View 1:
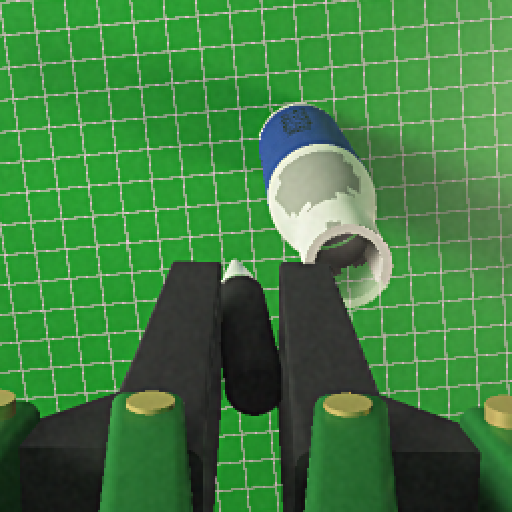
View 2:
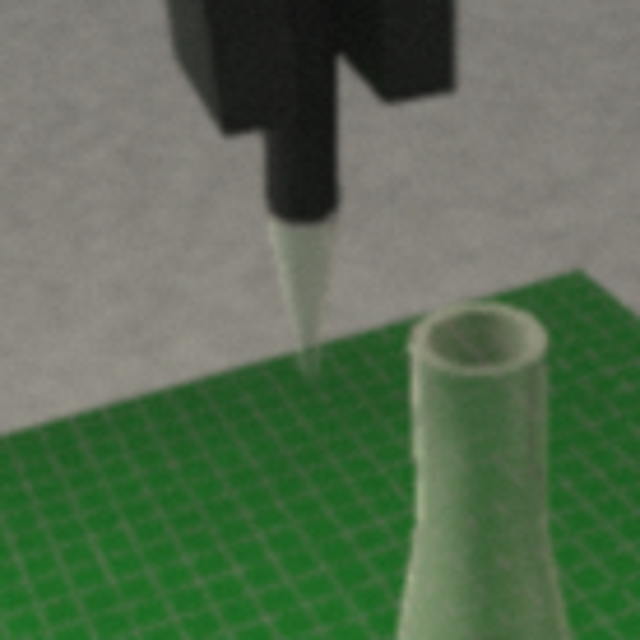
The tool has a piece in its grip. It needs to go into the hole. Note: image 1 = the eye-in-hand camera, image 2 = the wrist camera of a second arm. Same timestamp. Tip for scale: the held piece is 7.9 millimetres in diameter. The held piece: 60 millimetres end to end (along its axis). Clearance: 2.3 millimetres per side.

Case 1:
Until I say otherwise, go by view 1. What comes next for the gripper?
Move the piece 20.0 mm right and 5.0 mm away from the camera. Then push it straight in.
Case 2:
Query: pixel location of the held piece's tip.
[234, 263]
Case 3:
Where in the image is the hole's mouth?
[348, 266]
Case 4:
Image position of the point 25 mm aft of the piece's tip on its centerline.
[241, 305]
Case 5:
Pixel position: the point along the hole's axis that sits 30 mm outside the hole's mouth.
[368, 318]
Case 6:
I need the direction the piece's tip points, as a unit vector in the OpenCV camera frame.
[-0.04, -0.23, 0.97]
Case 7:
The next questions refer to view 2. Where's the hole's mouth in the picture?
[478, 337]
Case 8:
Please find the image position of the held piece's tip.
[309, 372]
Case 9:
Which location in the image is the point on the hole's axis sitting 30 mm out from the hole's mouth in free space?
[476, 102]
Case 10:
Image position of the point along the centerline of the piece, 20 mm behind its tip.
[303, 215]
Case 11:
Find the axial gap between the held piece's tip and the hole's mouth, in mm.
0.2
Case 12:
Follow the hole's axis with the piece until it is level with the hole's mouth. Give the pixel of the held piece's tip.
[310, 373]
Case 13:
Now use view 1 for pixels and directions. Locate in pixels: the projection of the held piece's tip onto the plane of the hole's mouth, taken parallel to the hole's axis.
[234, 263]
